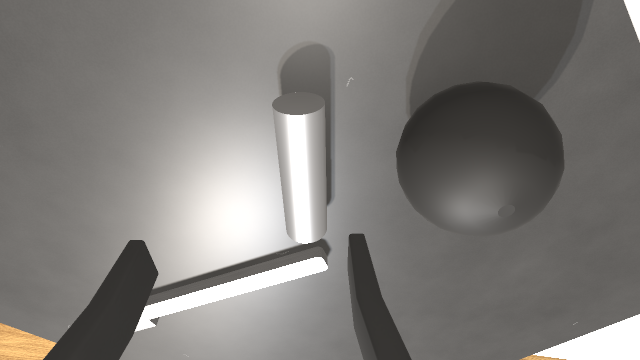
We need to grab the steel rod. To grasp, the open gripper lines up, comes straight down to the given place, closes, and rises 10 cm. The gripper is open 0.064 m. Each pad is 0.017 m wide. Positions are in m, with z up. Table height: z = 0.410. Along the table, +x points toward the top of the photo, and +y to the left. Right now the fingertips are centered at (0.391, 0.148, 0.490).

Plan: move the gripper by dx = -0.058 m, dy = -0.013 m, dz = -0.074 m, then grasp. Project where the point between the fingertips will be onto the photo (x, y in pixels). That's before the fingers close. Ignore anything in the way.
(300, 223)

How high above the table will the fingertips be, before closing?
0.006 m

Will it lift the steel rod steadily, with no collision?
Yes.
